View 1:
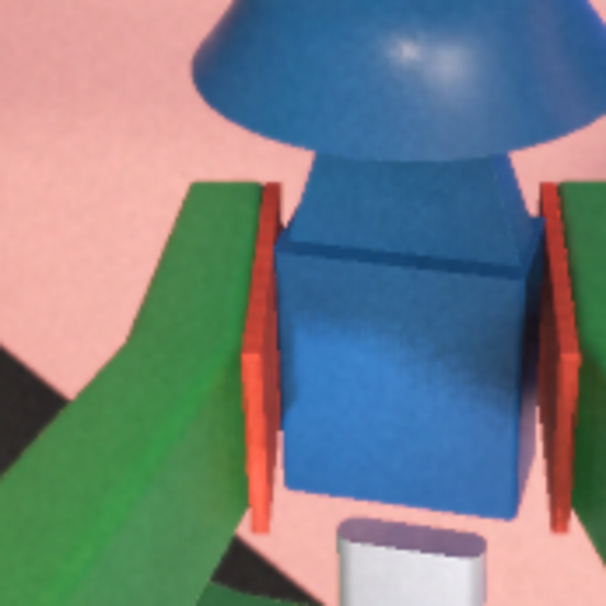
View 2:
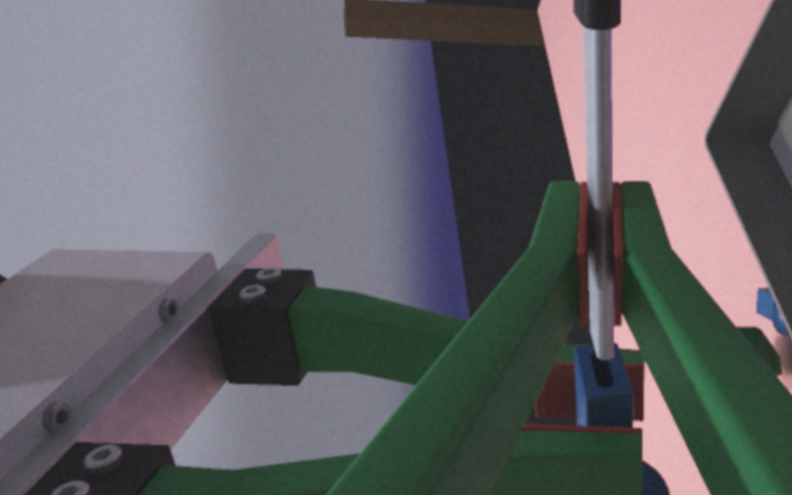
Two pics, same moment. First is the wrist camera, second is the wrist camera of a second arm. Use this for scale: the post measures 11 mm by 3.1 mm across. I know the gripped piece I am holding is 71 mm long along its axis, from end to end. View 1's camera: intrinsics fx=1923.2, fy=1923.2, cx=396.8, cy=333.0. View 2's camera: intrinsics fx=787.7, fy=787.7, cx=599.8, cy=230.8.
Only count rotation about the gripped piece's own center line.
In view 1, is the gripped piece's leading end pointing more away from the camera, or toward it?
Away
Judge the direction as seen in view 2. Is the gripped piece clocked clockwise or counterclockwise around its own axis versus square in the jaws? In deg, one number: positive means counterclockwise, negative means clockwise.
12.8
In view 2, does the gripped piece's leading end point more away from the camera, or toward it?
Toward
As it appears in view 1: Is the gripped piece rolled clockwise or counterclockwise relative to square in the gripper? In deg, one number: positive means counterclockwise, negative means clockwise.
-12.8
